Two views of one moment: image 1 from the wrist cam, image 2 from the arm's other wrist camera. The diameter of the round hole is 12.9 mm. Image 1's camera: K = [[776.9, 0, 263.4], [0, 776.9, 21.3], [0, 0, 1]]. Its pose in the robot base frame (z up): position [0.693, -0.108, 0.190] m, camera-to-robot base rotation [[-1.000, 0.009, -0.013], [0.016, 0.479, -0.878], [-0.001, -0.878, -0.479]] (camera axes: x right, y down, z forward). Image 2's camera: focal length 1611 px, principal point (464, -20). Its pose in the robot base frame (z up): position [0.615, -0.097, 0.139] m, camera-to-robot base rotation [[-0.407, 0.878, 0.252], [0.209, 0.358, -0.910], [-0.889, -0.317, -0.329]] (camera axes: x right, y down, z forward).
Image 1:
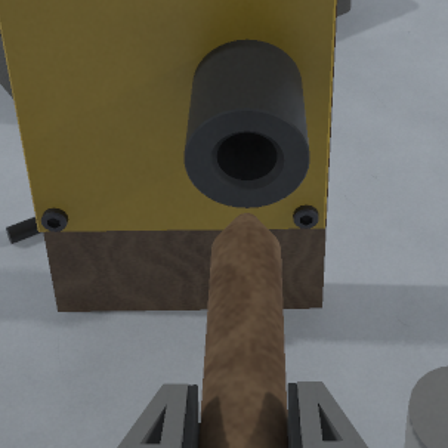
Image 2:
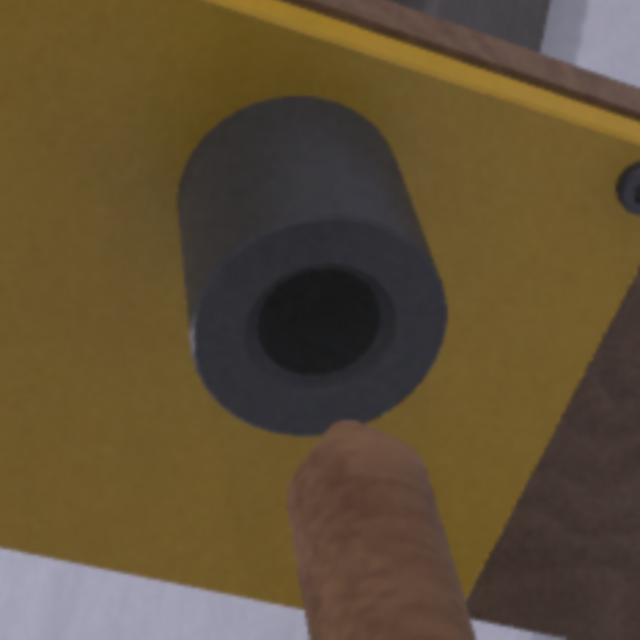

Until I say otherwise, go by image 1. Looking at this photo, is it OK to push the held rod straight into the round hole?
Yes. It's lined up and straight, so slide it straight in.
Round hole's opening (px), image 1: (247, 161)
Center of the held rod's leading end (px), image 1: (246, 221)
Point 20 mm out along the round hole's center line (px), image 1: (246, 228)
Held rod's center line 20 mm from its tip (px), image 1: (245, 305)
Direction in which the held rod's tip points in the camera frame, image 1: [-0.01, -0.48, 0.88]
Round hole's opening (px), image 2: (321, 330)
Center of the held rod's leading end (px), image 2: (345, 439)
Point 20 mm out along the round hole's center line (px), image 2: (349, 451)
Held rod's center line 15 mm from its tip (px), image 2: (371, 549)
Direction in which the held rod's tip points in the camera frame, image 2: [-0.21, -0.36, 0.91]
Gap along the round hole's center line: 18.2 mm
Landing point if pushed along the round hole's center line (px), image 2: (320, 330)
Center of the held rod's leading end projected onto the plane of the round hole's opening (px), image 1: (246, 161)
